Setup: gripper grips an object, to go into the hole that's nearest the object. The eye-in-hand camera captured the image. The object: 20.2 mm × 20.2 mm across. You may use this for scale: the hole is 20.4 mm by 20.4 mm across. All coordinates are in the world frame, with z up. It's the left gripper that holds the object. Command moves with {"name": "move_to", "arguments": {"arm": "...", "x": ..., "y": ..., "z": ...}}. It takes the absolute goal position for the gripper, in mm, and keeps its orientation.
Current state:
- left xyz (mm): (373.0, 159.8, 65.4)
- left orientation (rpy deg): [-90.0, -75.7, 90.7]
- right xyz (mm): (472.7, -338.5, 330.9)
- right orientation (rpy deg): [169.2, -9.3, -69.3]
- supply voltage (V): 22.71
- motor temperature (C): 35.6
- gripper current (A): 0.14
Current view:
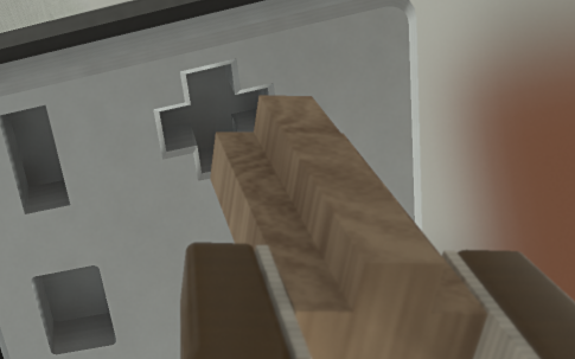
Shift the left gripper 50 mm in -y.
{"name": "move_to", "arguments": {"arm": "left", "x": 373.0, "y": 109.8, "z": 65.4}}
